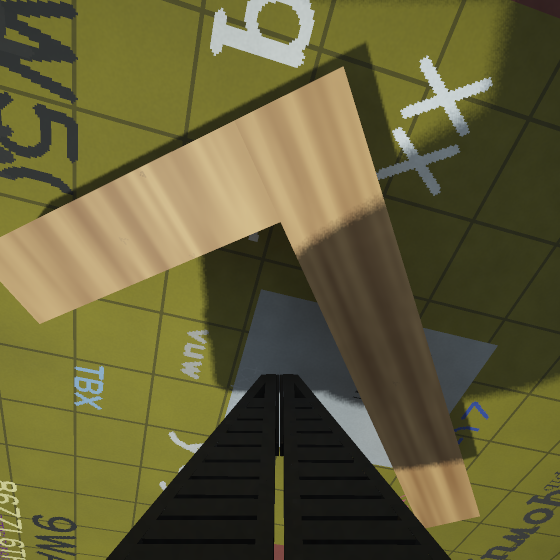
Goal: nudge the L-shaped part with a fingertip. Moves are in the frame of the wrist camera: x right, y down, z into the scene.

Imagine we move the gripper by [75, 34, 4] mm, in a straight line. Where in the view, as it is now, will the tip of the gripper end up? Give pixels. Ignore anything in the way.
[526, 489]

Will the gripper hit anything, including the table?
Yes

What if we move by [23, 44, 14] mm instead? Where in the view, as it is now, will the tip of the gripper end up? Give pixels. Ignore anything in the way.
[347, 501]
